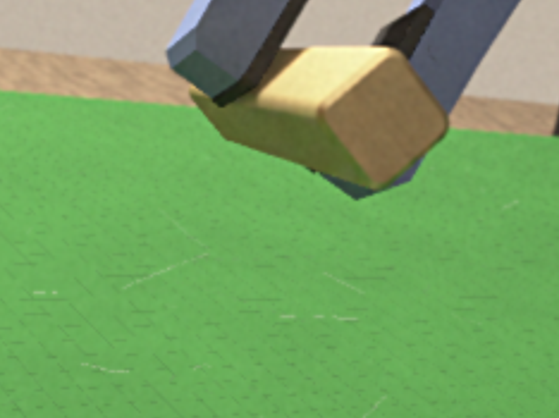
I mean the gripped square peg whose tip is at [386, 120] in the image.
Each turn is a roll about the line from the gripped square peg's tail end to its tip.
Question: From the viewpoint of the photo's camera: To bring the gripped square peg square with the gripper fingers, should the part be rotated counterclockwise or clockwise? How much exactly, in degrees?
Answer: counterclockwise, 15°
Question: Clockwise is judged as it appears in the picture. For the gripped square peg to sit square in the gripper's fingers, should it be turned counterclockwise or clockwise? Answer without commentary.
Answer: counterclockwise
